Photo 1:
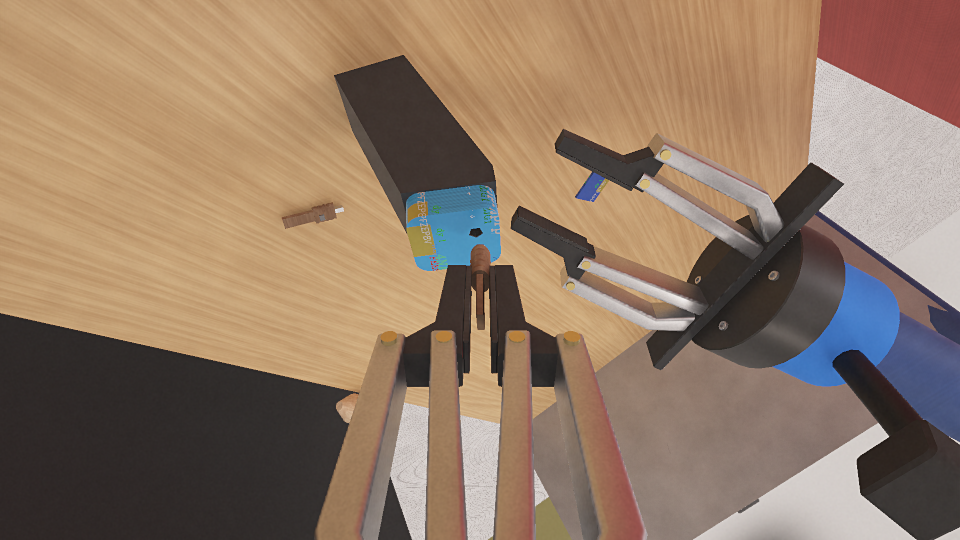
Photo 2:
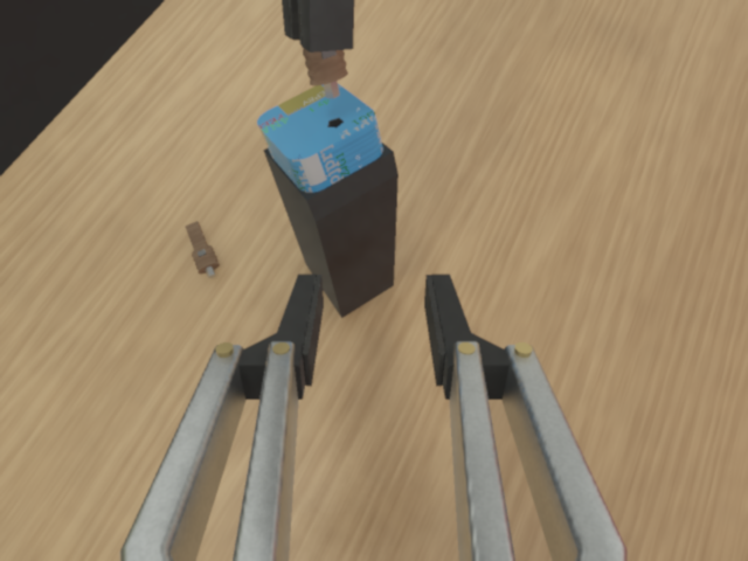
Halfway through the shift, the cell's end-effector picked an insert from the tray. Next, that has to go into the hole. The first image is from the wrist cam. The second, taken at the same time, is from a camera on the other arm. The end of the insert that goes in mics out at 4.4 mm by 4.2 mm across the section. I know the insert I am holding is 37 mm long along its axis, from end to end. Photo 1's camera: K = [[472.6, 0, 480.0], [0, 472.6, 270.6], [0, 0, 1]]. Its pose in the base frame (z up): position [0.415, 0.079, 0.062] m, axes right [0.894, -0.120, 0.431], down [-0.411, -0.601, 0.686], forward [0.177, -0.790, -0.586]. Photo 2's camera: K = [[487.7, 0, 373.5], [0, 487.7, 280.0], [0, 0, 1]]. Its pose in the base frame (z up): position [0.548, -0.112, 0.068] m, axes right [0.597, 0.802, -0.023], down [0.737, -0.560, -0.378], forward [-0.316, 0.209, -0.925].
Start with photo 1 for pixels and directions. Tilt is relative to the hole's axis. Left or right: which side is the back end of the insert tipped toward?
Left
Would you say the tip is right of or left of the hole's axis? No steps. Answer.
Right
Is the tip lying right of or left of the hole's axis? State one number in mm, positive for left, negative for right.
-0.9
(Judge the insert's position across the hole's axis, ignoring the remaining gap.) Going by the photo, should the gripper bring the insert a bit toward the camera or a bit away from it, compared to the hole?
A bit away from the camera, 1.4 mm.
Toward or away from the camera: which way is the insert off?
Toward the camera
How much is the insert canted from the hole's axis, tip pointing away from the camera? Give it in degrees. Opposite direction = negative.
7
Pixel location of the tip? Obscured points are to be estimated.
(480, 247)
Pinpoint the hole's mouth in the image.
(475, 232)
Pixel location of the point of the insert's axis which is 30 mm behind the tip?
(480, 306)
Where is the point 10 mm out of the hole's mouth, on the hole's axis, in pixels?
(478, 251)
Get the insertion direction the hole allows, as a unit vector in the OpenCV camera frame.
[-0.11, -0.77, 0.63]
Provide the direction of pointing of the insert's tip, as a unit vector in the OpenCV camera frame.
[0.00, -0.70, 0.72]
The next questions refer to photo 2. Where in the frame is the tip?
(332, 96)
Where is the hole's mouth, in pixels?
(335, 122)
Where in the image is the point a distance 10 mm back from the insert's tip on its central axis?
(325, 63)
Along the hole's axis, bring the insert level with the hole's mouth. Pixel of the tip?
(340, 122)
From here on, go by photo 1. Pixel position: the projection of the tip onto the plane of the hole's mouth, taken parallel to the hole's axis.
(477, 229)
